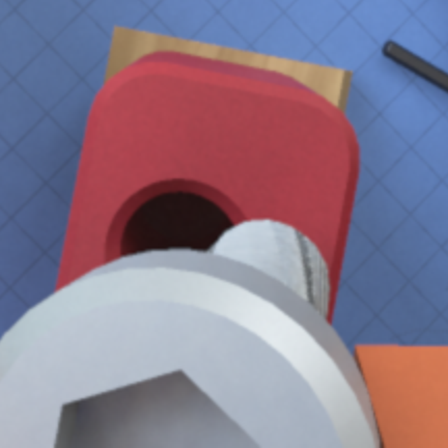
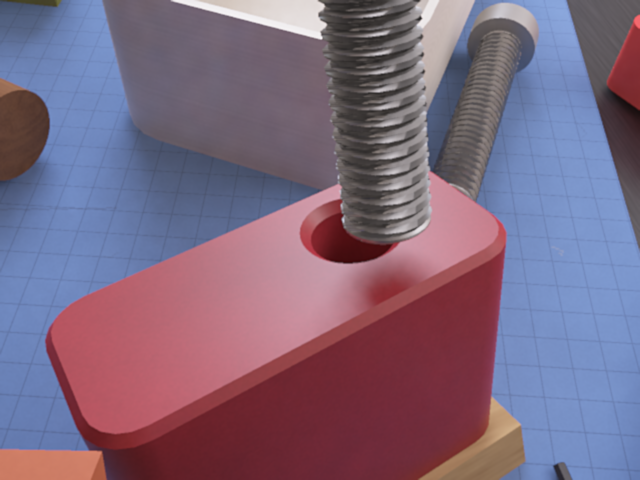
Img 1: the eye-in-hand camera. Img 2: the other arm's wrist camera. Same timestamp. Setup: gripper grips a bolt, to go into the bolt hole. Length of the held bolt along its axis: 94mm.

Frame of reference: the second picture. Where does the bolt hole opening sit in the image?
[352, 228]
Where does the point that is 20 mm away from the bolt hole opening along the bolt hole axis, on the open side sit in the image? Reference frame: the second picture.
[344, 141]
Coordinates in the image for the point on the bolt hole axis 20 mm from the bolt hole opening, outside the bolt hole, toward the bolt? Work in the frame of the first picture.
[177, 286]
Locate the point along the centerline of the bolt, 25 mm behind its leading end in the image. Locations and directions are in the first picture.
[251, 310]
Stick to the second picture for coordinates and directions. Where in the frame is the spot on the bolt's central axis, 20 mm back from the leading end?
[378, 116]
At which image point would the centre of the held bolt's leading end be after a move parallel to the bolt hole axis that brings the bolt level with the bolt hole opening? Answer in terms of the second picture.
[388, 257]
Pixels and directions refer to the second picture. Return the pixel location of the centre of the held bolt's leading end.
[387, 222]
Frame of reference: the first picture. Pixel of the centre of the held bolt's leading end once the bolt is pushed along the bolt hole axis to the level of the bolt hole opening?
[263, 267]
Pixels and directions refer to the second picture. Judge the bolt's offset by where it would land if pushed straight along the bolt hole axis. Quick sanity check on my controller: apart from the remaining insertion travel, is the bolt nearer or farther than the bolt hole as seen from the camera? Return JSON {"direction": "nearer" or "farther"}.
{"direction": "nearer"}
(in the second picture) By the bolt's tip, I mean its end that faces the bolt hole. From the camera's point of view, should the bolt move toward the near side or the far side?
Toward the far side.
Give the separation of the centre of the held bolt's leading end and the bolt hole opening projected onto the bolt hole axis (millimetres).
8
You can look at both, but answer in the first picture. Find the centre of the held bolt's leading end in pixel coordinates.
[266, 280]
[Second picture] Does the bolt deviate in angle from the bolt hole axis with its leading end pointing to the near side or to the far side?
near side
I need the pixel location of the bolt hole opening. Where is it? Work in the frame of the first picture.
[180, 254]
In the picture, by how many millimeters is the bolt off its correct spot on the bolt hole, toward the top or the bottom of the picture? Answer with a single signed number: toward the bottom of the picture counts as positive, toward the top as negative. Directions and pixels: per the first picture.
+1 mm
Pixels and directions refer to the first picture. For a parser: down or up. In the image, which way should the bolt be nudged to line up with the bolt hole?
up
